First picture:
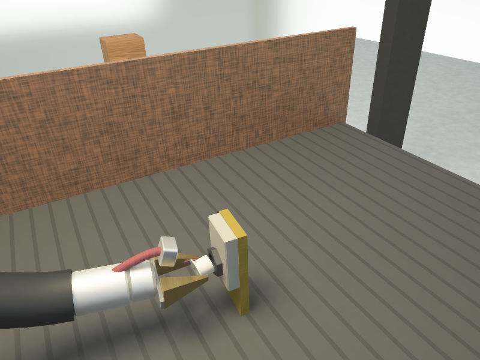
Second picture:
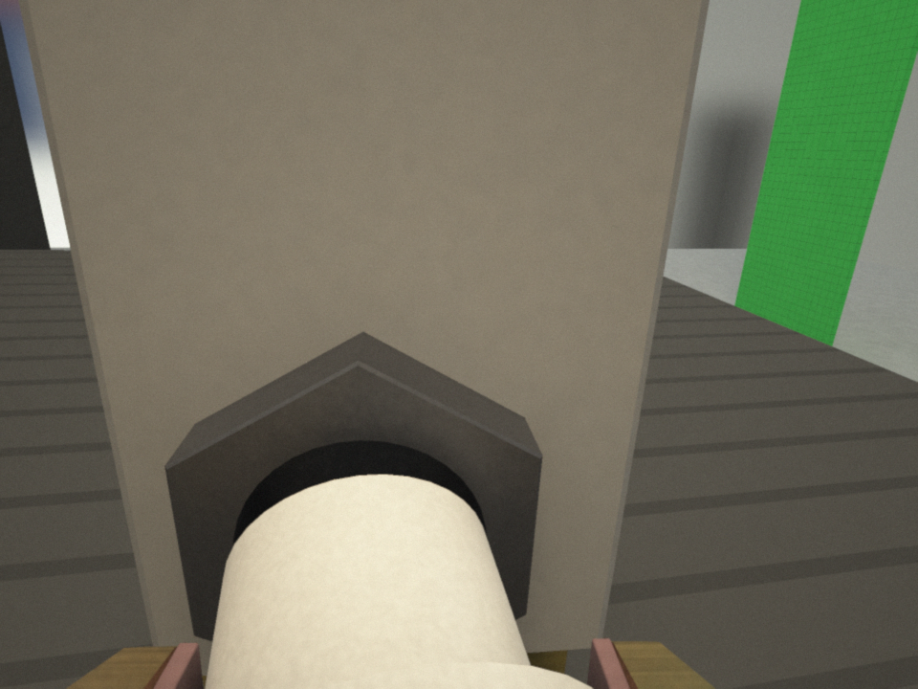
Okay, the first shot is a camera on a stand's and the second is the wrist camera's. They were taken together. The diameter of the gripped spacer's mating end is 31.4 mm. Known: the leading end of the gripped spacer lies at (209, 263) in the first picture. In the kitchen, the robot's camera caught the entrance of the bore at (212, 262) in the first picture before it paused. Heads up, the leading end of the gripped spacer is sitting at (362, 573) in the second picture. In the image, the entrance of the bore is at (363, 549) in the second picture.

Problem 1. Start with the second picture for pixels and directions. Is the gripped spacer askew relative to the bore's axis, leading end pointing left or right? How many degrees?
left, 8°
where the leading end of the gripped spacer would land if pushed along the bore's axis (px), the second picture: (364, 549)
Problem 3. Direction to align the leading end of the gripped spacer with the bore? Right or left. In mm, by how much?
0 mm
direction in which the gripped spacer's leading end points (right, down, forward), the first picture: [0.84, -0.42, 0.35]
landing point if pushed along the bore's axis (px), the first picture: (212, 262)
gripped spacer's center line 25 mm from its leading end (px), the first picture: (196, 270)
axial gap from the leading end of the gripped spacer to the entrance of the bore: 4 mm
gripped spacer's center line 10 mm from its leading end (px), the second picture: (369, 652)
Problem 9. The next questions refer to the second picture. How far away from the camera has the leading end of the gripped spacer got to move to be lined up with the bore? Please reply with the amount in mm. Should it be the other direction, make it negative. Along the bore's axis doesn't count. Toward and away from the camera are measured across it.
0
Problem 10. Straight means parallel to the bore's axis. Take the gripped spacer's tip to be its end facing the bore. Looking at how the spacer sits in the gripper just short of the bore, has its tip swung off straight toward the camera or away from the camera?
Its tip has swung 8° toward the camera.
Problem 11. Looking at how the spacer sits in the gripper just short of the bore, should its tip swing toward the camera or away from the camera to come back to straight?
Its tip should swing 8° away from the camera.
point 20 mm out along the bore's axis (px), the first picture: (200, 266)
